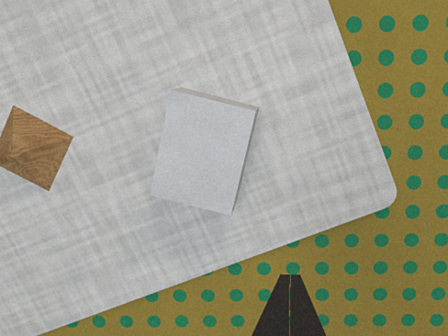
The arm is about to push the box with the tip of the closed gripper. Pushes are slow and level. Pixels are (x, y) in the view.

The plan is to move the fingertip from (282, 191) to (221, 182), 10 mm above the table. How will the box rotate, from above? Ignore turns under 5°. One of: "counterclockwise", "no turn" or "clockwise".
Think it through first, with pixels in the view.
In the view, it goes mostly left.
The center of mass is at (205, 150).
The push's line passes below the center of mass.
Pushing left, below the center of mass, turns it clockwise.
Answer: clockwise
